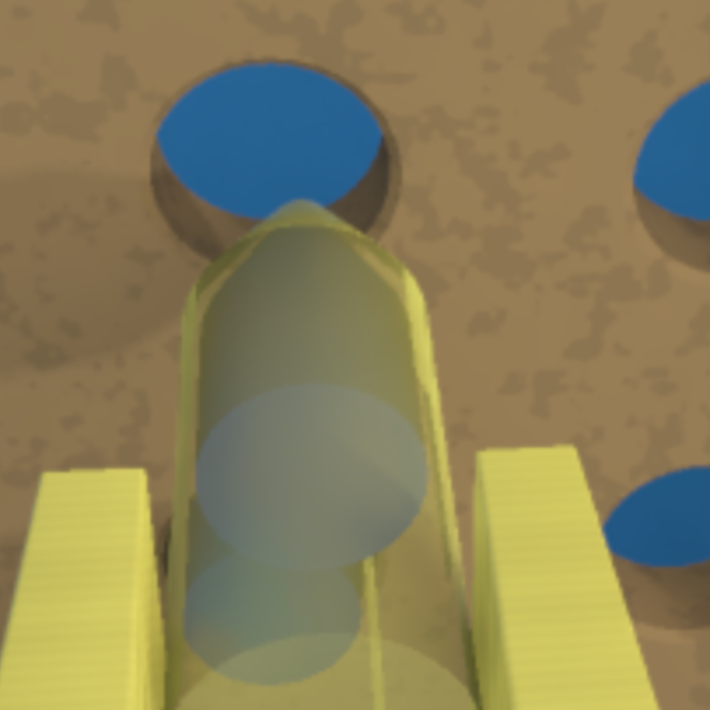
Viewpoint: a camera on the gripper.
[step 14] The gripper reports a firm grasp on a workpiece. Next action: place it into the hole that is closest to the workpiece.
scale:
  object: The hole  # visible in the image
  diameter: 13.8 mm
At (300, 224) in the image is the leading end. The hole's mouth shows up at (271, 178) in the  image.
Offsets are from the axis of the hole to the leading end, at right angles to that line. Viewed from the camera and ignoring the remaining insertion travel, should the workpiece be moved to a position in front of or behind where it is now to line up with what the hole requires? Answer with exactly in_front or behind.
in_front
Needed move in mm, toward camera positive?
3 mm
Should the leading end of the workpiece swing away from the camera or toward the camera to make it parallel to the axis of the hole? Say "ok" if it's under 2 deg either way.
ok
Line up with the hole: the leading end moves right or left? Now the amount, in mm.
Left, 2 mm
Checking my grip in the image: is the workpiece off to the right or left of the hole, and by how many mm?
Right, 2 mm
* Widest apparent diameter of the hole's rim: 241 px
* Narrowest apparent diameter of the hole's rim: 211 px
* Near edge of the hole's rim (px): (266, 68)
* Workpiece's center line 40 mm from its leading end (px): (321, 685)
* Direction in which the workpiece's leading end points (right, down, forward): [-0.12, -0.54, 0.83]
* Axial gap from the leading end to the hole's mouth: 0 mm
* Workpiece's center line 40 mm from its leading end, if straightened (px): (321, 685)
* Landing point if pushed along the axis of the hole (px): (300, 223)
